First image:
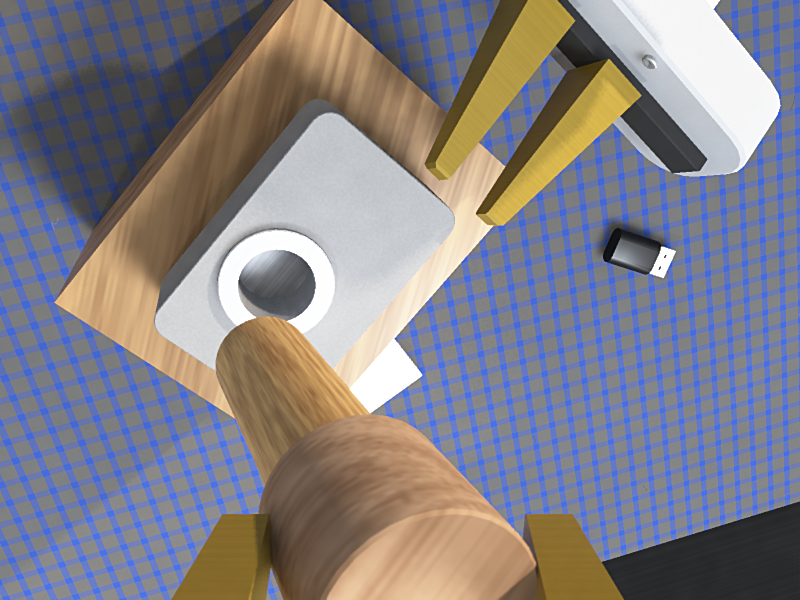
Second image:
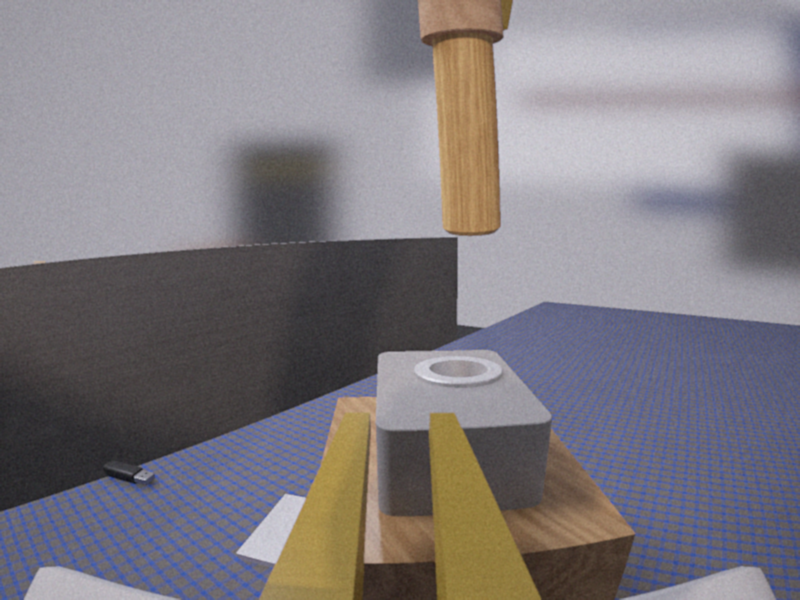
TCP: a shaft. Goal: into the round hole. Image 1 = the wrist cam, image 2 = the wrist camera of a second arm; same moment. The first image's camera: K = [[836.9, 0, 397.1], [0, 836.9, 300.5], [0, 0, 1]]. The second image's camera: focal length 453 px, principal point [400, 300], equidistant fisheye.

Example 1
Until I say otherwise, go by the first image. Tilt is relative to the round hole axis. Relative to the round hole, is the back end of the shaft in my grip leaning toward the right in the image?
Yes

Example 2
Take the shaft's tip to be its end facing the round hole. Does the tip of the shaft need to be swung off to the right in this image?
Yes.

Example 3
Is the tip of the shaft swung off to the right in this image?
No.

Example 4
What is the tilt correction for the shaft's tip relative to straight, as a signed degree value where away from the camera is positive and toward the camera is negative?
-4°

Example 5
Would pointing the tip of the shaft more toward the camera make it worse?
No

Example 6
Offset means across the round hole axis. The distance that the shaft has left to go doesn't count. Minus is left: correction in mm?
6.8 mm

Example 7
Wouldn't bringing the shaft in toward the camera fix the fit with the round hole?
No
